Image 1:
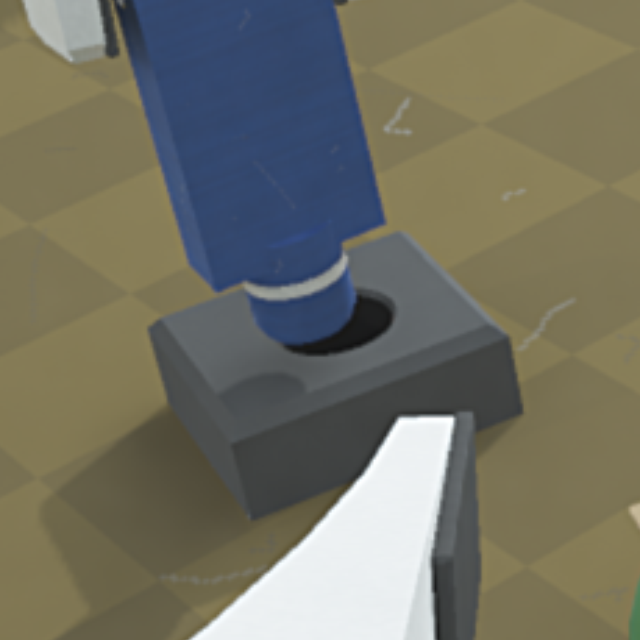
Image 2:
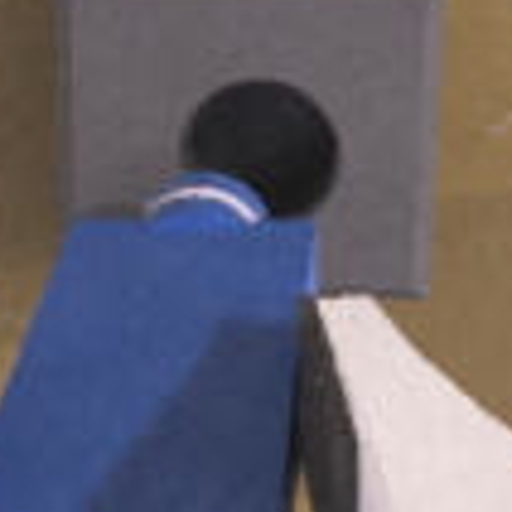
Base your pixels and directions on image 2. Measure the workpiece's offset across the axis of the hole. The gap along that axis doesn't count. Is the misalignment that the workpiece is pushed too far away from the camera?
Yes
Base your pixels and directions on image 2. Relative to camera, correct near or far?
Near
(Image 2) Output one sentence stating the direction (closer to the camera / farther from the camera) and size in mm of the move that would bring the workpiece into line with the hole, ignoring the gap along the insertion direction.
Move it 5.7 mm closer to the camera.
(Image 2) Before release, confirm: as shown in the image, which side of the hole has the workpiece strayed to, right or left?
Left
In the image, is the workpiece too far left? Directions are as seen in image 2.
Yes
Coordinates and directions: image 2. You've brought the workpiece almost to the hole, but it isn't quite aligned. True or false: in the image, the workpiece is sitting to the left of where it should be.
True
